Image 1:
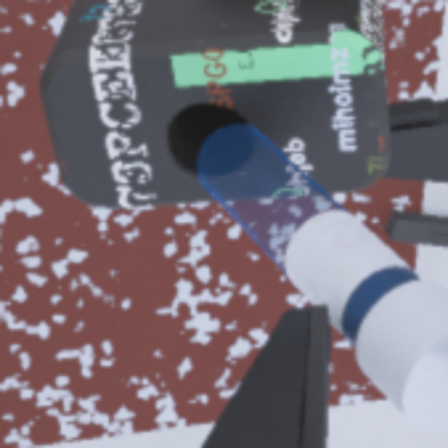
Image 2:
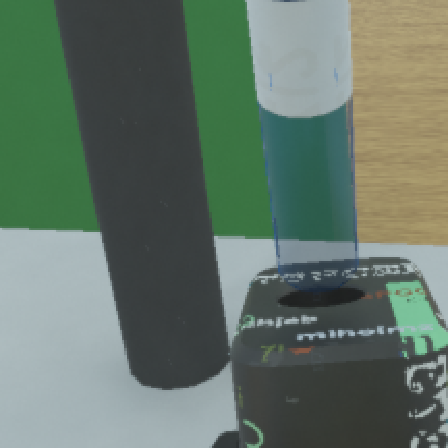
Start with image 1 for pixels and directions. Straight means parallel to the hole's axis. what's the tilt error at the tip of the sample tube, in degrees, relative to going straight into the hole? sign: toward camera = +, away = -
-9°
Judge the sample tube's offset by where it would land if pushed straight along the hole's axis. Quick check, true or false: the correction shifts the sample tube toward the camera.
False
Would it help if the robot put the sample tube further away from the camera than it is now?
Yes
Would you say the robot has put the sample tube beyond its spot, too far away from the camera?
No
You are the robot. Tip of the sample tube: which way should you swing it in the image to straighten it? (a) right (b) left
a
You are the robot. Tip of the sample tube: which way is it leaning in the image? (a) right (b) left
b
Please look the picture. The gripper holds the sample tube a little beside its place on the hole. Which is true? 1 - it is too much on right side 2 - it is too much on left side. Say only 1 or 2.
1
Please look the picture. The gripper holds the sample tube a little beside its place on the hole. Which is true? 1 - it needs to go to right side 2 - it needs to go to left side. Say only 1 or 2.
2
